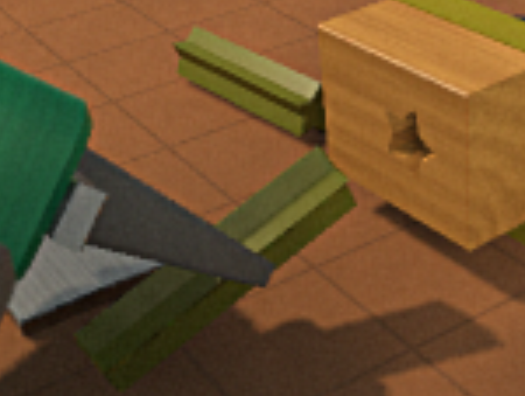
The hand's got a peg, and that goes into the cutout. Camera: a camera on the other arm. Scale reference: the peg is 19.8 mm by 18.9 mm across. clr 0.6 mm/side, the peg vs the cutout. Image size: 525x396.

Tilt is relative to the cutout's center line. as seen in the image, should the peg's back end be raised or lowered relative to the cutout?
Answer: it should be raised.

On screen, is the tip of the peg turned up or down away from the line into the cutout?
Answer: up

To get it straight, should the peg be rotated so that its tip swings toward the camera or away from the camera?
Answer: Away from the camera

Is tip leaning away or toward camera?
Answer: toward

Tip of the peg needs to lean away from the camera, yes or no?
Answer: Yes
